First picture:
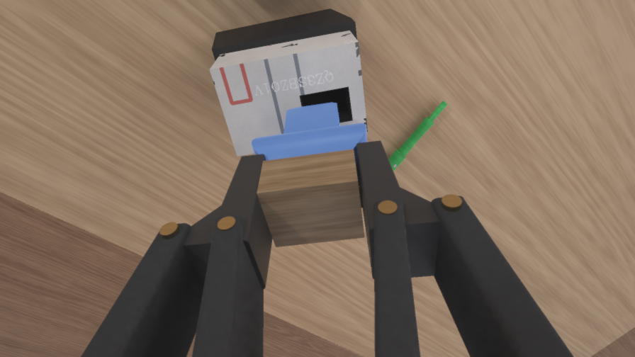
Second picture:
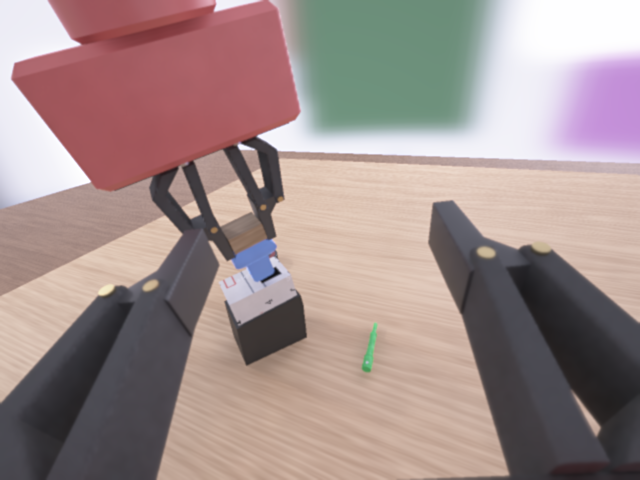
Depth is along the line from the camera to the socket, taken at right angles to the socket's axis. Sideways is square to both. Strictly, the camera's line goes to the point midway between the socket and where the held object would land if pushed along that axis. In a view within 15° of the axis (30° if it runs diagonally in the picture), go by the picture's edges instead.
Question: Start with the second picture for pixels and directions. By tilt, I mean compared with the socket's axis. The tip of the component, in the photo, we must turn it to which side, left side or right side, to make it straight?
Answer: left
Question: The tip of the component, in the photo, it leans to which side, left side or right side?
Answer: right
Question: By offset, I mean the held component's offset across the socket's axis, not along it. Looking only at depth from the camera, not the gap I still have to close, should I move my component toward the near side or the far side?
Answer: Toward the far side.
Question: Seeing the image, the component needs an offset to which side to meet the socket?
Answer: The right
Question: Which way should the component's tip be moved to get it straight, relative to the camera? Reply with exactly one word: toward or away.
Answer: toward
